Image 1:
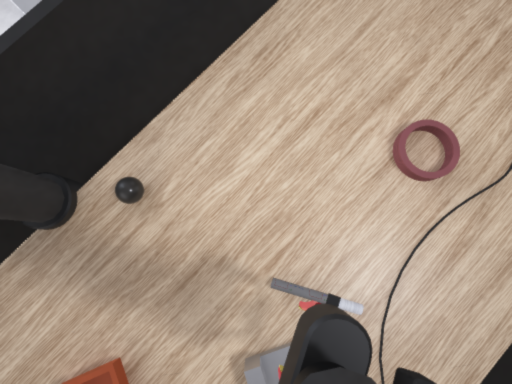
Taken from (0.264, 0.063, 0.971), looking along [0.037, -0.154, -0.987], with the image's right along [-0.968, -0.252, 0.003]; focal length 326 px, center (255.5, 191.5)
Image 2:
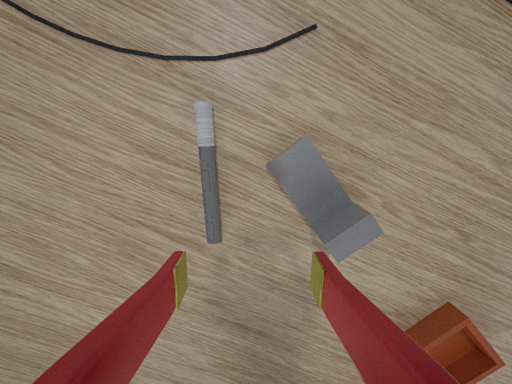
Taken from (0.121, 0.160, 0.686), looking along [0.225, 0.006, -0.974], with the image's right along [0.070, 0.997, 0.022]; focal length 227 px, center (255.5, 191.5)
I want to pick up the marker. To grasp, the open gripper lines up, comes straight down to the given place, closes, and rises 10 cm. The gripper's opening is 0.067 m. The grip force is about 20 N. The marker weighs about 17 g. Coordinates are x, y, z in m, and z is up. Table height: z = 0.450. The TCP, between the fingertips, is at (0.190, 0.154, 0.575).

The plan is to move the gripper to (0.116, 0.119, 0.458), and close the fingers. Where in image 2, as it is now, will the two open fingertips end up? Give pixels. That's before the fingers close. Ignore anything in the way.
(173, 136) and (242, 137)

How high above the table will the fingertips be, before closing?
0.008 m

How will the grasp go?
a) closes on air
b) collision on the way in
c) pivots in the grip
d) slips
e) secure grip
e

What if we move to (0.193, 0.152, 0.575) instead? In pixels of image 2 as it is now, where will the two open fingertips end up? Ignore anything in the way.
(183, 275) and (307, 275)

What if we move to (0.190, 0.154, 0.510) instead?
(208, 224) and (290, 225)

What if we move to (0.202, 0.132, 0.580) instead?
(146, 298) and (272, 298)

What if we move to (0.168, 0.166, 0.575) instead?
(204, 230) and (332, 231)

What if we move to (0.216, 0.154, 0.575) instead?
(193, 311) and (311, 311)

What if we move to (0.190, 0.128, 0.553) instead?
(155, 252) and (261, 252)

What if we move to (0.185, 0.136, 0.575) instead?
(151, 264) and (277, 264)

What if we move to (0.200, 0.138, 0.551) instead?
(175, 264) and (278, 264)
